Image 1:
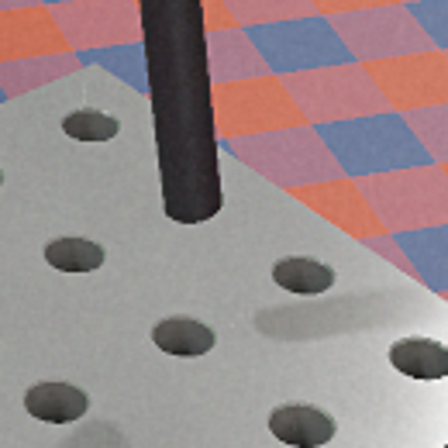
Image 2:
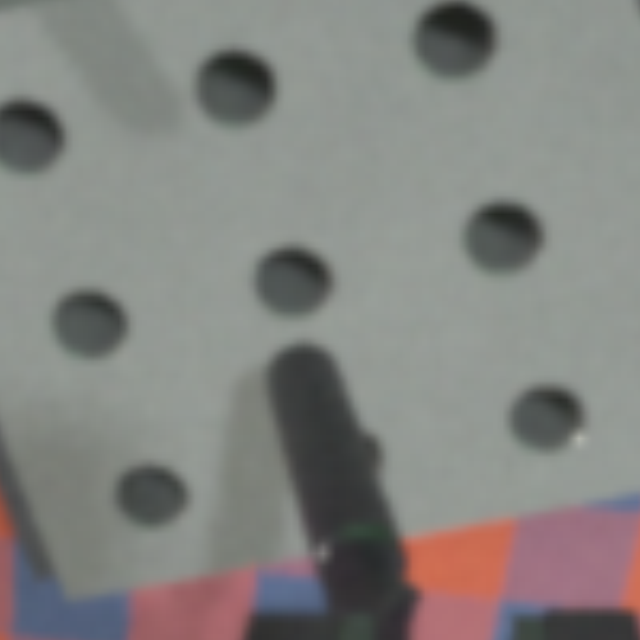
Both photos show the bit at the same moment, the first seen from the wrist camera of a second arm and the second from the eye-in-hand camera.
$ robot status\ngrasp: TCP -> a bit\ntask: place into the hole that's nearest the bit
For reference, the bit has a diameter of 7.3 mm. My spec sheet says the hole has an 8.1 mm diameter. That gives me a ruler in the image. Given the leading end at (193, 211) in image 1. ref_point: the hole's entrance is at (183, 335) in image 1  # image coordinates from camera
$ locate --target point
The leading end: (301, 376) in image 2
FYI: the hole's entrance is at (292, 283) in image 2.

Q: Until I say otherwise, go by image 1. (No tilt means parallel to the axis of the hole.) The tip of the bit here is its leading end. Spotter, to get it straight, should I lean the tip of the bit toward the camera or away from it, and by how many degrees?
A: Away from the camera, 4°

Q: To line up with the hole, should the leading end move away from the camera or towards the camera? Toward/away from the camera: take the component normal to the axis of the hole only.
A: towards

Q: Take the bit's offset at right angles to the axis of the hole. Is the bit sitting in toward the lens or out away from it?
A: out

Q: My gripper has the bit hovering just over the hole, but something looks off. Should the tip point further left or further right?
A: Further left.

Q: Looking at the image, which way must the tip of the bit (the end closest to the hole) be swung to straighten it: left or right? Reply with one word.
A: left
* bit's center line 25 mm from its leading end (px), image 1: (173, 28)
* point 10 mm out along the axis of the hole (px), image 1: (192, 274)
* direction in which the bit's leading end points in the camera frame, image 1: [0.18, 0.73, 0.66]
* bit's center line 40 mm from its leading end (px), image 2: (363, 568)
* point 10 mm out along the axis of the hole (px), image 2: (286, 331)
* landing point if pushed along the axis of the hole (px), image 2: (311, 285)
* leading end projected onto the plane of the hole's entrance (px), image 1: (177, 326)
